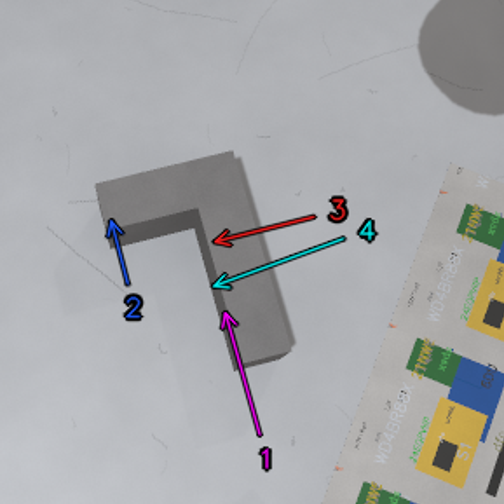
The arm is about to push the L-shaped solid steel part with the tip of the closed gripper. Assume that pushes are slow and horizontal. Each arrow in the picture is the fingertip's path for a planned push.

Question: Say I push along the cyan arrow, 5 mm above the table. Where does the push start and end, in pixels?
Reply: From [343, 238] to [214, 285]

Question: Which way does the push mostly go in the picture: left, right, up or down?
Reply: left

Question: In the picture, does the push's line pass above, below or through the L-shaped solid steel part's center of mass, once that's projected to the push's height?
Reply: Below it

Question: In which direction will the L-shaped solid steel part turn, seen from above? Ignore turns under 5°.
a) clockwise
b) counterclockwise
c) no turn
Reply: a
